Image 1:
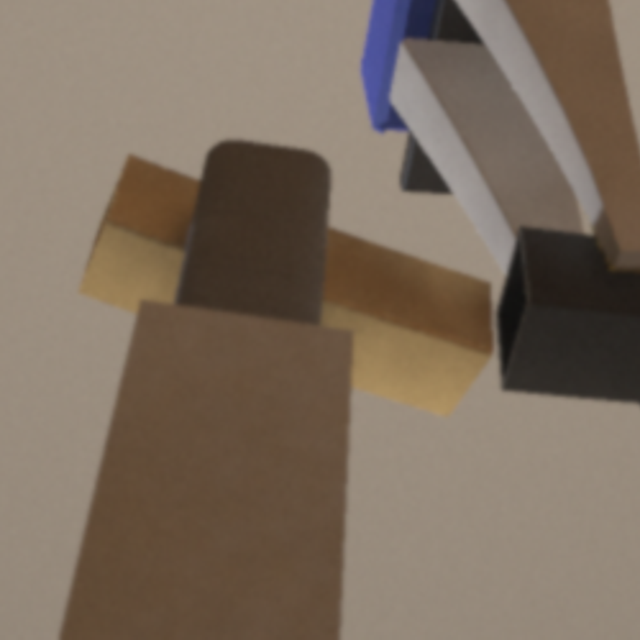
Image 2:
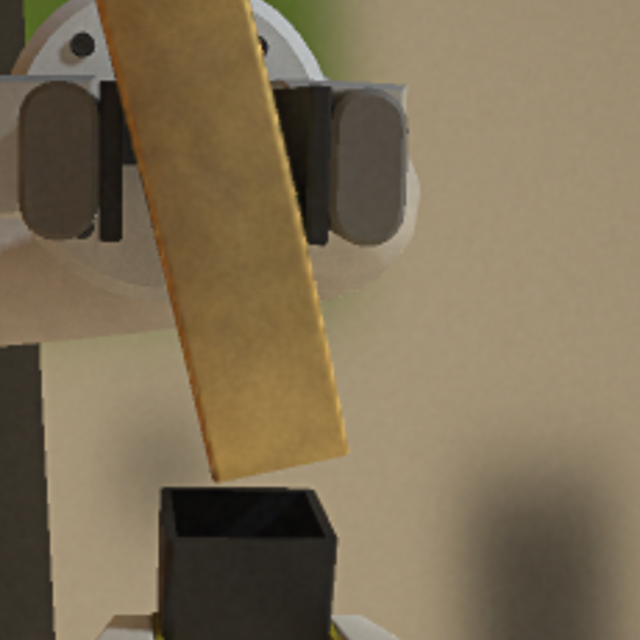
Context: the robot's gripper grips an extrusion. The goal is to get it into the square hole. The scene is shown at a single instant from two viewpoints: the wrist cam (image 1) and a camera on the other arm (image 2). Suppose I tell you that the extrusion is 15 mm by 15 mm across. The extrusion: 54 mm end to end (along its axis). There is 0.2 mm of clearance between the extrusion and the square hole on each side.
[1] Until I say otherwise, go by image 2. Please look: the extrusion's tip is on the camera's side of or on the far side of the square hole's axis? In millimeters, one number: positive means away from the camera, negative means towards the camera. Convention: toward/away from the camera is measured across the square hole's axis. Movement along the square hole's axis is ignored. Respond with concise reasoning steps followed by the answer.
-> Image 2: tip at (277, 448), square hole at (244, 512)
Image 1: tip at (468, 349), square hole at (511, 307)
Let g be the gap along the axis, d the offset away from image 2's camera, and s the offset to the right in image 2
s ≈ 3.3 mm
In image 2 it looks 7.3 mm out along the axis: 0.94 g + 0.33 d = 7.3
In image 1 it looks 6.6 mm across the axis (down is positive): 0.72 d + 0.69 s = 6.6
Solving: g = 5.7 mm, d = 6.0 mm
=> 6.0
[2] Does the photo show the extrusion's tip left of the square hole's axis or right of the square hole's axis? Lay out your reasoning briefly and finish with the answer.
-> Tip at (277, 448), square hole at (244, 512)
Gap along the axis ≈ 5.6 mm
Pushed straight in, it lands at (275, 496)
Its miss has a component of 29.5 px right
Scale that way ≈ 9.01 px/mm
Offset = 29.5 / 9.01 = 3.3 mm
=> Right
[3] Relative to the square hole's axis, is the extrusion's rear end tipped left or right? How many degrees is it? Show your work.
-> Tip at (277, 448)
30 mm back along its center line: (218, 185)
If it were straight, that would be at (287, 178)
The difference has a component of 69.4 px left
At about 9.4 px/mm, that's 69.4 / 9.4 = 7.4 mm
Its rear end leans asin(7.4 / 30) = 14° that way, so its tip points right
=> 14 degrees left
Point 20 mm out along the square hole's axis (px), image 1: (373, 290)
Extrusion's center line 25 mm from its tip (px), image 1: (304, 295)
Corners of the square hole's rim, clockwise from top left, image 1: (519, 233), (527, 301), (502, 382), (496, 313)
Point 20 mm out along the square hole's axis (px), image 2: (252, 330)
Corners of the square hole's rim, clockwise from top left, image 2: (170, 489), (304, 491), (326, 538), (176, 537)
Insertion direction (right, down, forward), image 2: [0.00, 0.95, 0.30]
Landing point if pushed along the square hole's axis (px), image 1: (507, 353)
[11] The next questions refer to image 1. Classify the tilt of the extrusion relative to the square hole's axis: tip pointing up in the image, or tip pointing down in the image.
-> Down
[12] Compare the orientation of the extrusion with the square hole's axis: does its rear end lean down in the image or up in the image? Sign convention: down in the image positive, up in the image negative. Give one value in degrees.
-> -11
